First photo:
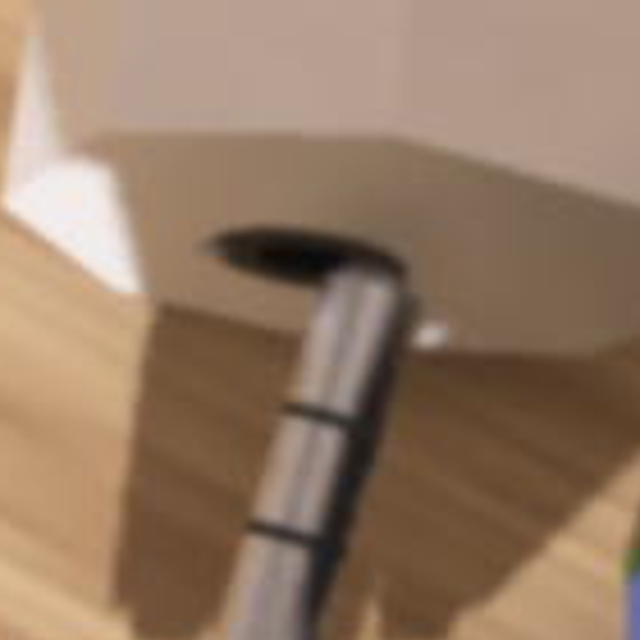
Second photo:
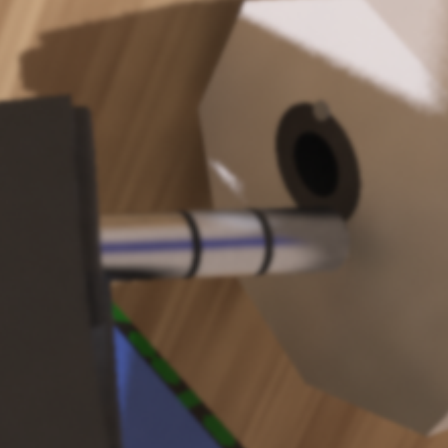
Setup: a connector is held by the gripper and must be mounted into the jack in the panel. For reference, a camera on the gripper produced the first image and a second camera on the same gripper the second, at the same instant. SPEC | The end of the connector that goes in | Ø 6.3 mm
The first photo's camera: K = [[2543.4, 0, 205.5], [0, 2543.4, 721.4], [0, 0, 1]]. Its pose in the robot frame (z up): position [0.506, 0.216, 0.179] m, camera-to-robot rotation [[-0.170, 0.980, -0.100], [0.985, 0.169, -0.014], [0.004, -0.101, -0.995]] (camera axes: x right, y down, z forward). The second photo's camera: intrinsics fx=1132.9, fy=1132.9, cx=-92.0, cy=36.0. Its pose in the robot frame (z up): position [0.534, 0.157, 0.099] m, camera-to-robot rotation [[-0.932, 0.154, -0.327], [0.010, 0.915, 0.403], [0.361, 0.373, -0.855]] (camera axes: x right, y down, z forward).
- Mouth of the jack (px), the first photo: (308,259)
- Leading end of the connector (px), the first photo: (378,275)
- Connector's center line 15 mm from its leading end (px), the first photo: (306,510)
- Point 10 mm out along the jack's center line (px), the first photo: (286,411)
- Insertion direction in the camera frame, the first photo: [0.14, -0.98, 0.10]
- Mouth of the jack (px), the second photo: (316,164)
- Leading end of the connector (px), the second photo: (335,238)
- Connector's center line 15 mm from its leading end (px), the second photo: (199,243)
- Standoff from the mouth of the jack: 2.2 mm
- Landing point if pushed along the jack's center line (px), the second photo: (354,232)
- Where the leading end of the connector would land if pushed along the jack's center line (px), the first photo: (383,240)
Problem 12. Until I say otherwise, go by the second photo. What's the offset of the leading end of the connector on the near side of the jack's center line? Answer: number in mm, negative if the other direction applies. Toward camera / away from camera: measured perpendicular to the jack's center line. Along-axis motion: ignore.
2.1
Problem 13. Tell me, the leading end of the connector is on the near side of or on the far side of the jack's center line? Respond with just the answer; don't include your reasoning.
Near side
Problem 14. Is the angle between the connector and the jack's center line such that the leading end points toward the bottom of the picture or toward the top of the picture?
Down
